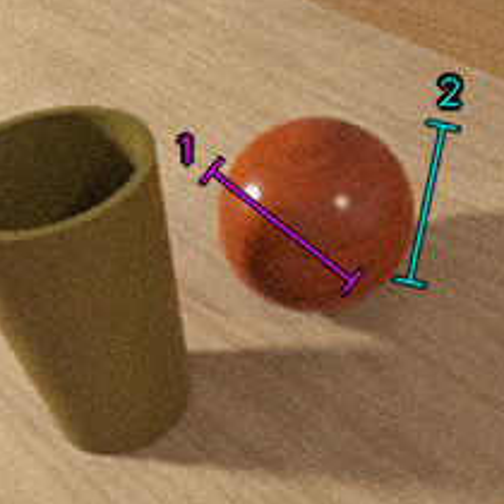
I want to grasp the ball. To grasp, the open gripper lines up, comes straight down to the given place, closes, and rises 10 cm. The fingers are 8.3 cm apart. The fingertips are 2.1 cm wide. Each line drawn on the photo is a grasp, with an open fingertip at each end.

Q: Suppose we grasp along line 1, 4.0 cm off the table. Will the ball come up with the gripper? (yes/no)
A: yes
